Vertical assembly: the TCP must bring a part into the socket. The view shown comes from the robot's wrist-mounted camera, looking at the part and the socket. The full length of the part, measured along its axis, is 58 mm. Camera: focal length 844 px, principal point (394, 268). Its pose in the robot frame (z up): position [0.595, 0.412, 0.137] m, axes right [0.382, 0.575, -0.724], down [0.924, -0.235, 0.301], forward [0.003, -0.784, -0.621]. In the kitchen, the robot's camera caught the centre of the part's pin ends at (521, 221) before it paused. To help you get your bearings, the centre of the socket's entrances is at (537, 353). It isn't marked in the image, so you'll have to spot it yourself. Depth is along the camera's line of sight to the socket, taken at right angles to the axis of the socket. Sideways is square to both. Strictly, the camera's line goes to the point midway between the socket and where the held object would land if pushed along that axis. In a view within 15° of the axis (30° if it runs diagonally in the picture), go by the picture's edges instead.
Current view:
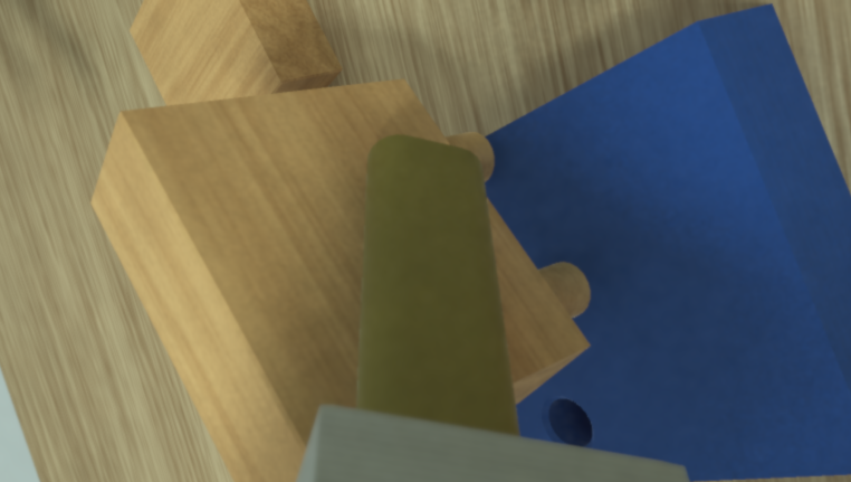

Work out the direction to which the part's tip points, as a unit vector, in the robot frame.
[0.07, -0.02, -1.00]
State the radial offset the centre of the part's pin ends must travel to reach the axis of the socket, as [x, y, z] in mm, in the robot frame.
[21.5, -10.0, 0.0]
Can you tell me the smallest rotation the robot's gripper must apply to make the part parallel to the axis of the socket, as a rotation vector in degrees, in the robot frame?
[1, 4, 0]
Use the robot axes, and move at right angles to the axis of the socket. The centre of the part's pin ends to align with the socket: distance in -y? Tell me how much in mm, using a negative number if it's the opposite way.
+10
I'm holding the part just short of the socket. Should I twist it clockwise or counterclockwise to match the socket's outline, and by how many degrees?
Clockwise, 20 degrees.
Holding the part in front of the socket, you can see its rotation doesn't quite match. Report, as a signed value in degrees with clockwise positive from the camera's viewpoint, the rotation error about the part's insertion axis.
-20 degrees
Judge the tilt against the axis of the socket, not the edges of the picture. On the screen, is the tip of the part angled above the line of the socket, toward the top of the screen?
No
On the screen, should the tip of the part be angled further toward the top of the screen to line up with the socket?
Yes
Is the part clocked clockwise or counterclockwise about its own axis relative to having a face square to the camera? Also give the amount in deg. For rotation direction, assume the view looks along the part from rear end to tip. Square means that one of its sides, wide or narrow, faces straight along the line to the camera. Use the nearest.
Counterclockwise, 24°
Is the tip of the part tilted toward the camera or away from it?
away
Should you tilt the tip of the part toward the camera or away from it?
toward
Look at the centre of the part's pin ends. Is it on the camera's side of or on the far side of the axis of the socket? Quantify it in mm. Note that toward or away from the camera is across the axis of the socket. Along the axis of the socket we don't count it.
Camera's side, 13 mm
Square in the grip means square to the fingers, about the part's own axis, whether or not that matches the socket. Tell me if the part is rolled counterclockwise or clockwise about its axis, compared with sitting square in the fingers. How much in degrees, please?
Clockwise, 15°
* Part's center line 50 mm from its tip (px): (249, 302)
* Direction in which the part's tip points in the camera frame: [0.74, -0.23, 0.64]
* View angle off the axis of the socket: 46°
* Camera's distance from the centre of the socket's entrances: 14.3 cm
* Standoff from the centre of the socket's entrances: 2 mm
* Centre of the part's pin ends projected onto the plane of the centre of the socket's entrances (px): (530, 217)
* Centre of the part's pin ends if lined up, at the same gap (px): (529, 358)
